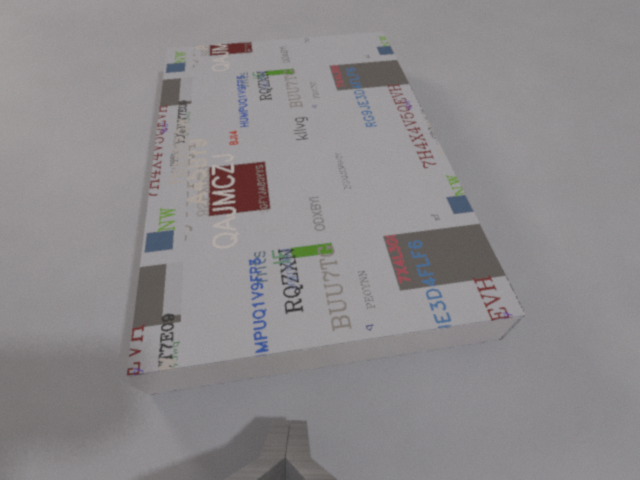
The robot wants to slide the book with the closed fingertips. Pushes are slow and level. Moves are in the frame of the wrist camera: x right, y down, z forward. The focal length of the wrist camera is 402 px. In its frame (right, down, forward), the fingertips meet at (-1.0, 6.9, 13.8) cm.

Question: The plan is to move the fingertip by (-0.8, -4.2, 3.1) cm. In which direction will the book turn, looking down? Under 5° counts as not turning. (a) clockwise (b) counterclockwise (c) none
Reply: c

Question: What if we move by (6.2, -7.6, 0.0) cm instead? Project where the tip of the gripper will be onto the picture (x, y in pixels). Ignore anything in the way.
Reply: (472, 221)
